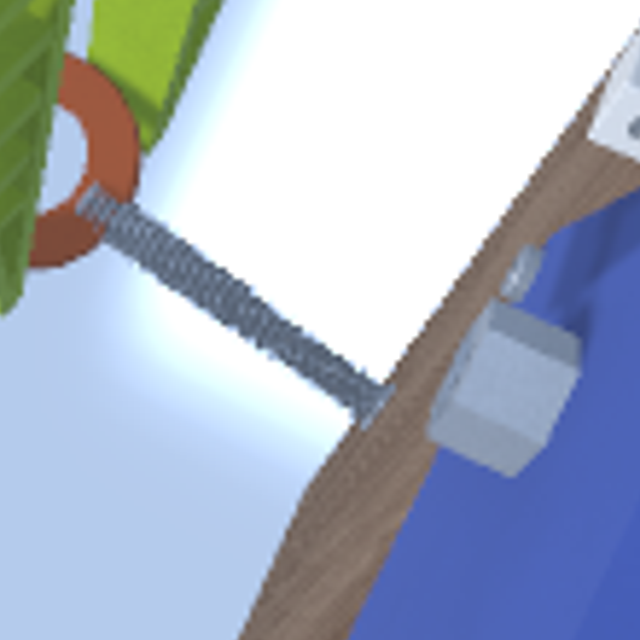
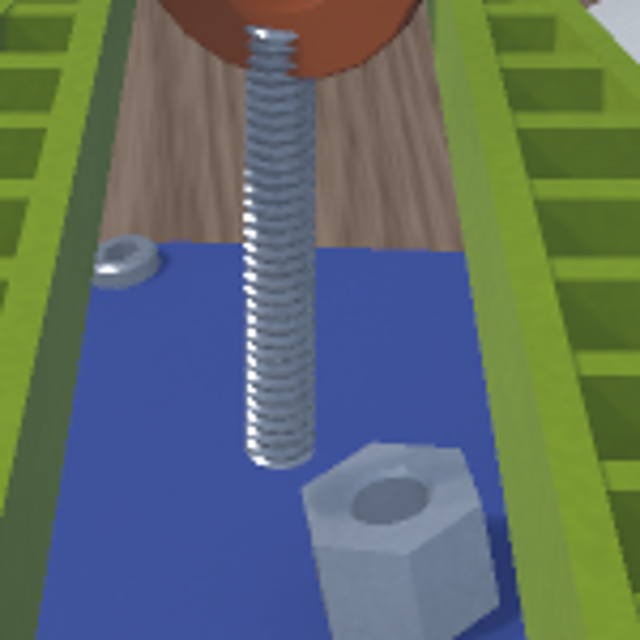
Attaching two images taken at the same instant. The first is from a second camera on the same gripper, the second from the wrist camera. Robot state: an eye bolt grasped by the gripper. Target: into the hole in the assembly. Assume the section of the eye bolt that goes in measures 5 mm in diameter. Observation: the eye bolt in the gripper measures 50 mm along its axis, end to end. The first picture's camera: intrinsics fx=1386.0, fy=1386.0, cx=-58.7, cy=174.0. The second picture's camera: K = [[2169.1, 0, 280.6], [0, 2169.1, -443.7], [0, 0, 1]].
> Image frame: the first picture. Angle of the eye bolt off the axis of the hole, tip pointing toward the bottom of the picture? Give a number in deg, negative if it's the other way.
9.5
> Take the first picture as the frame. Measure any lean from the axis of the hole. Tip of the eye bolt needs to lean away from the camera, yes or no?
Yes
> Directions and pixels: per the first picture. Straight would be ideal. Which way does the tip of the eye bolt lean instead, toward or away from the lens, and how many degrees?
Toward the lens, 4.1°
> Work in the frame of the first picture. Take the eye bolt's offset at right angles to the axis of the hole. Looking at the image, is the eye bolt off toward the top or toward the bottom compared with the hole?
It's off toward the bottom of the image.
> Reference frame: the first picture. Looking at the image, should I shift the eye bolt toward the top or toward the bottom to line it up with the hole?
Shift it toward the top of the image.
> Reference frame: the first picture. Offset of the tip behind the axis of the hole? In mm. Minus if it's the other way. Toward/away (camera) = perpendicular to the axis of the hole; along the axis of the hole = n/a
-2.8
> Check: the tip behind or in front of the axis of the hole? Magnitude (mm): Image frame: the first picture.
2.8 mm in front
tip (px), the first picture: [380, 408]
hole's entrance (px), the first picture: [459, 366]
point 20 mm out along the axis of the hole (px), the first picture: [249, 265]
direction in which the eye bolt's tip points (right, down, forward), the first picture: [0.77, 0.56, -0.31]
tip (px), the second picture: [280, 450]
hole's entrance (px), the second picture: [389, 495]
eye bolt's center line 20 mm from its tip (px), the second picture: [280, 184]
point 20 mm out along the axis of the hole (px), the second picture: [339, 234]
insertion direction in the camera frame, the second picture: [0.18, 0.97, 0.17]
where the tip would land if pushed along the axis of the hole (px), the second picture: [292, 509]
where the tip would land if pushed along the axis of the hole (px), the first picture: [431, 434]
